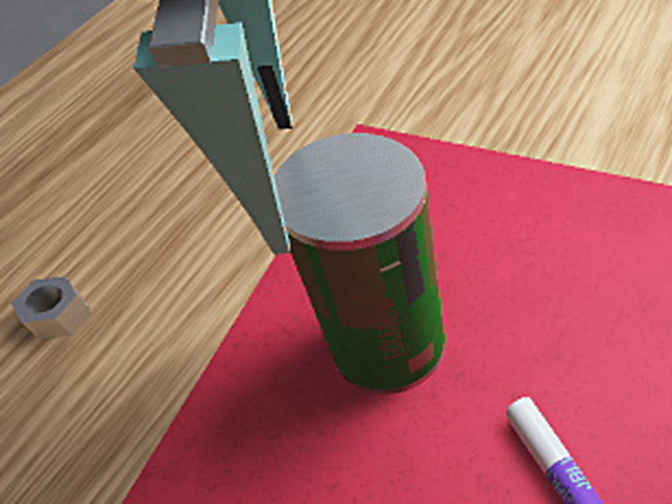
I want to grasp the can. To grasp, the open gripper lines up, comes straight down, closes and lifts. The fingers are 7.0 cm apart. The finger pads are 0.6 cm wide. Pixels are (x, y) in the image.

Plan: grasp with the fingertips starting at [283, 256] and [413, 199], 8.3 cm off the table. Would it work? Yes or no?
Yes
